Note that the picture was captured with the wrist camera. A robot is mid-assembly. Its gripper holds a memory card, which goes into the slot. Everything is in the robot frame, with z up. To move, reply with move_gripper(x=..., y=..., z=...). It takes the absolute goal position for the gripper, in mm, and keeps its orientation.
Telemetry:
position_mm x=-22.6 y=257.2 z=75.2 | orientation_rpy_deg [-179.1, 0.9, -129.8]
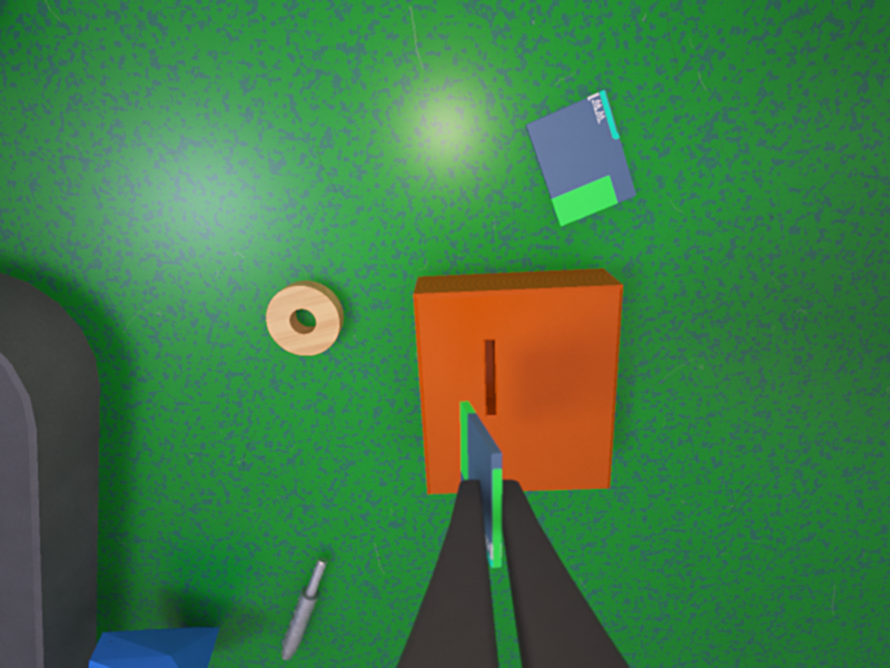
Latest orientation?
[-179.1, 0.9, -129.8]
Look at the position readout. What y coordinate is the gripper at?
257.2
